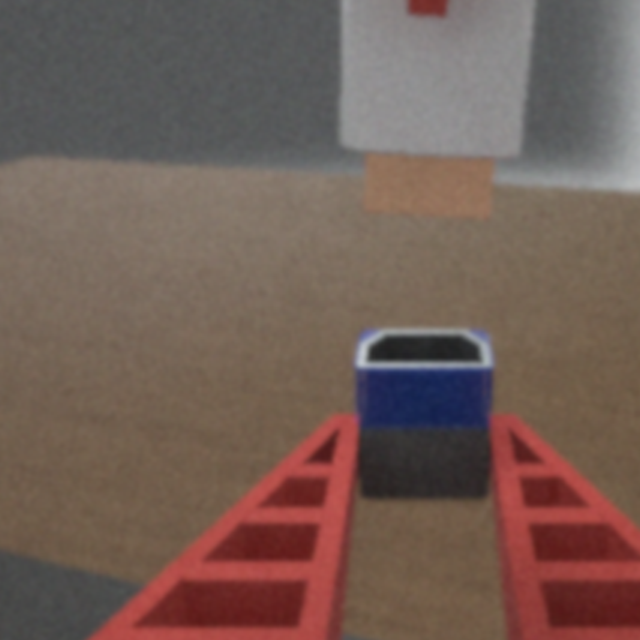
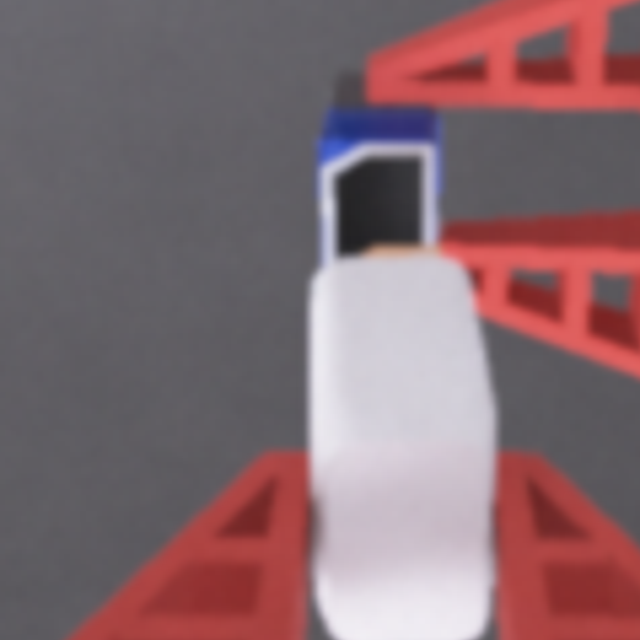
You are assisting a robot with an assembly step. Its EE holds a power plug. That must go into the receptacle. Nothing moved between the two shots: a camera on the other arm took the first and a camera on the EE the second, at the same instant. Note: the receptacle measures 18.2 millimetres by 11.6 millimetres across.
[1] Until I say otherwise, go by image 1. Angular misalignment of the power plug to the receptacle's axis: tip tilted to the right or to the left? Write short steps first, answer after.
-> Tip at (426, 203)
20 mm back along its center line: (434, 67)
If it were straight, that would be at (426, 65)
The difference has a component of 7.5 px to the right
At about 7.15 px/mm, that's 7.5 / 7.15 = 1.0 mm
Its back end leans asin(1.0 / 20) = 3° that way, so its tip points to the left
So: left

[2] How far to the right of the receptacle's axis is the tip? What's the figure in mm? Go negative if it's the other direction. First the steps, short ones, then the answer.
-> Tip at (426, 203), receptacle at (424, 348)
Gap along the axis ≈ 24.6 mm
Pushed straight in, it lands at (426, 355)
Its miss has a component of 2.5 px to the right
Scale that way ≈ 6.33 px/mm
Offset = 2.5 / 6.33 = 0.4 mm
So: 0.4

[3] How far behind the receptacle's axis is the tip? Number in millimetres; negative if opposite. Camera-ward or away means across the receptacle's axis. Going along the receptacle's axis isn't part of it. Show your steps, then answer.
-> Image 1: tip at (426, 203), receptacle at (424, 348)
Image 2: tip at (388, 318), receptacle at (378, 218)
Let g be the gap along the axis, d the offset away from image 1's camera, and s the offset to the right in image 1
s ≈ 0.4 mm
In image 1 it looks 21.3 mm out along the axis: 0.91 g + 0.42 d = 21.3
In image 2 it looks 2.5 mm across the axis (right is positive): -0.99 d - 0.12 s = 2.5
Solving: g = 24.6 mm, d = -2.6 mm
So: -2.6

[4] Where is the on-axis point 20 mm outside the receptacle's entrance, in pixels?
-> (424, 227)

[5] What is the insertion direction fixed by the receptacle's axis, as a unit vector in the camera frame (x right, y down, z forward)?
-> [0.00, 0.96, 0.29]

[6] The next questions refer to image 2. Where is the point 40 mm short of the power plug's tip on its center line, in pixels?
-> (406, 540)

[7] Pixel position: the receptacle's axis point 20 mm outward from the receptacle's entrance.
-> (368, 299)

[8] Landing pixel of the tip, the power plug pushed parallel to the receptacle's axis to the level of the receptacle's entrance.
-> (398, 216)
